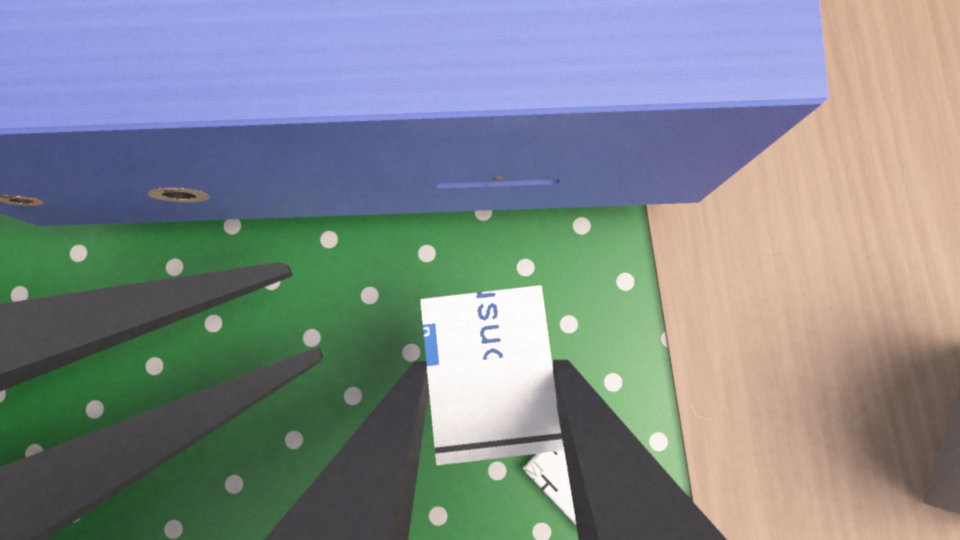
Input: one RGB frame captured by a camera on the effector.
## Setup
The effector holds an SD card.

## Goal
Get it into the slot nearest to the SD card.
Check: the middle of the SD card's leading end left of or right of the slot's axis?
Left
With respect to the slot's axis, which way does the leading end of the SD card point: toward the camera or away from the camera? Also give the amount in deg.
Away, 6°
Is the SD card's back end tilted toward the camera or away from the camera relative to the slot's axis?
Toward
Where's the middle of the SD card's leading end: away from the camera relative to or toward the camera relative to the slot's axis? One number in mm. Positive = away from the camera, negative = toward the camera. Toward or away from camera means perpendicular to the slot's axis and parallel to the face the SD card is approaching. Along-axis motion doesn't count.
-4.2
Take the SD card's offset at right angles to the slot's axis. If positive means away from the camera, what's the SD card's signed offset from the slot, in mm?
-4.2 mm
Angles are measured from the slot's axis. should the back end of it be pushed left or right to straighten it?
left
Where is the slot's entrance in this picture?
[497, 183]
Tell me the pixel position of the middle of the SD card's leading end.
[481, 293]
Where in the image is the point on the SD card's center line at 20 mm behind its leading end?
[492, 394]
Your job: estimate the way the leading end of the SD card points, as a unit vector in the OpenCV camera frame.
[-0.11, -0.97, 0.23]
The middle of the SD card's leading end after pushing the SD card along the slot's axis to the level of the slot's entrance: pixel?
[477, 179]
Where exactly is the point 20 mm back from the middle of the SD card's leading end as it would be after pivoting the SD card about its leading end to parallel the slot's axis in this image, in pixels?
[484, 394]
